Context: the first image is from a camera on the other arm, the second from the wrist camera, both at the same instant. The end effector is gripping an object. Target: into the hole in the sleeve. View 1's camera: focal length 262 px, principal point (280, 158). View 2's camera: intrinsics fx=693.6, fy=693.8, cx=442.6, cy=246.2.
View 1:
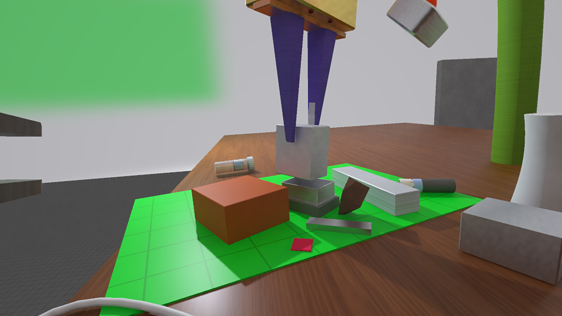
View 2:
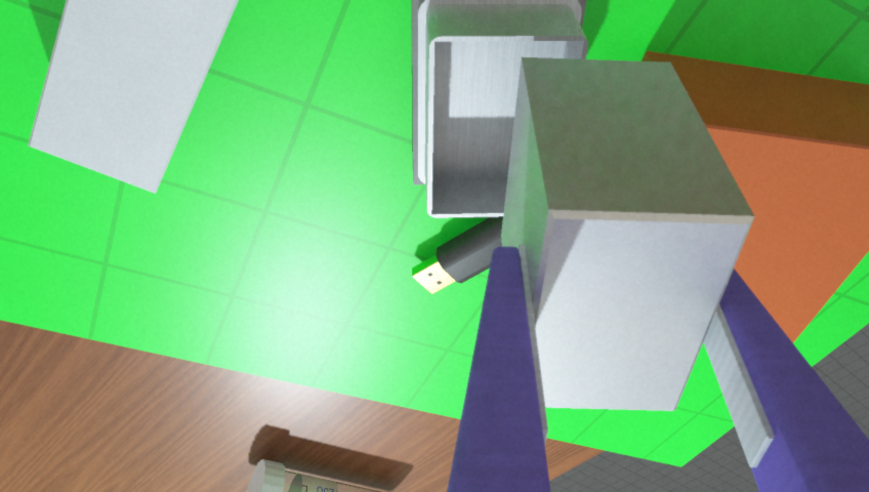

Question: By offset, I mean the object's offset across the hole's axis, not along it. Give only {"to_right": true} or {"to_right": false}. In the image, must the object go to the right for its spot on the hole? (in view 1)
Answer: {"to_right": true}
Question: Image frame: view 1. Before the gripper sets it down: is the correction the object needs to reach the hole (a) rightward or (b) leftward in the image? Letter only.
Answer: a
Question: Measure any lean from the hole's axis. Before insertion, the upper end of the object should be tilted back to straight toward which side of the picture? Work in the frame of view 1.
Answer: Left
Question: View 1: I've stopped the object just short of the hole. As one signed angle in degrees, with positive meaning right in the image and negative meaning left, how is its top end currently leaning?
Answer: 4.7°
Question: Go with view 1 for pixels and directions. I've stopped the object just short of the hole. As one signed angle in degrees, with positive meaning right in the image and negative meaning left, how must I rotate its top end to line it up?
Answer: -4.7°
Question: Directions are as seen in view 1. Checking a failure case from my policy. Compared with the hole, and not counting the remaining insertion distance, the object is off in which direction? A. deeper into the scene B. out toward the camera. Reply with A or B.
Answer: B
